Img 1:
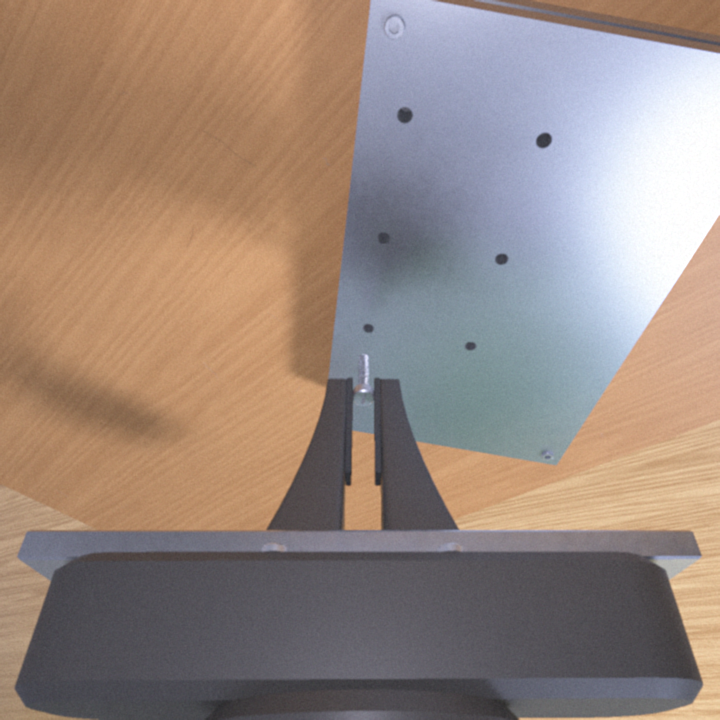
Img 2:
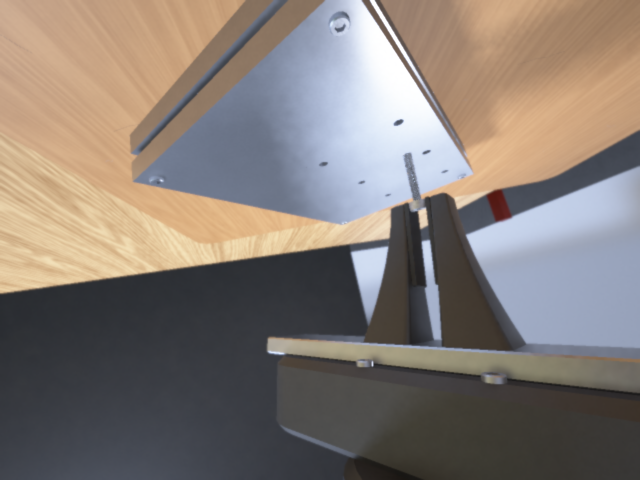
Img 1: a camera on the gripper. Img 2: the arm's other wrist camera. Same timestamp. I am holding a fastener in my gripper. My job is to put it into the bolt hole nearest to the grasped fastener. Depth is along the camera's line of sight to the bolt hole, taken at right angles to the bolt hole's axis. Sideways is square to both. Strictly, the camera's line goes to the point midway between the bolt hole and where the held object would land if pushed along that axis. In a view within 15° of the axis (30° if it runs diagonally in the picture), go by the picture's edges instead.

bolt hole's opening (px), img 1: [368, 328]
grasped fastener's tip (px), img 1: [363, 357]
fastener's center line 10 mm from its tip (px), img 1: [363, 378]
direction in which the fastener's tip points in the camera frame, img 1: [-0.01, -0.61, 0.79]
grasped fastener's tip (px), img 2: [407, 154]
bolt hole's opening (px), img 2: [398, 122]
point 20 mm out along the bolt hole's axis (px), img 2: [414, 176]
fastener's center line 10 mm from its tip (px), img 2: [413, 183]
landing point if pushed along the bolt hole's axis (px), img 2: [397, 121]
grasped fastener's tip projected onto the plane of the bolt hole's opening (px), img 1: [368, 330]
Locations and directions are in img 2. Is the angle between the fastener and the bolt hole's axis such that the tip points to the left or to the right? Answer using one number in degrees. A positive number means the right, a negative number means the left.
4
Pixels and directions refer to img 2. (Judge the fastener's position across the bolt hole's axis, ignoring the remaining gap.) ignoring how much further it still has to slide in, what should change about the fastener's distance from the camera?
make it farther
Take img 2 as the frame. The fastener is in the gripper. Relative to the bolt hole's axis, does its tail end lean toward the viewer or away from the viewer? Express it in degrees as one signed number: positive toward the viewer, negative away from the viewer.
-9
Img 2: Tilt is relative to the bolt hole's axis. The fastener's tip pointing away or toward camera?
toward
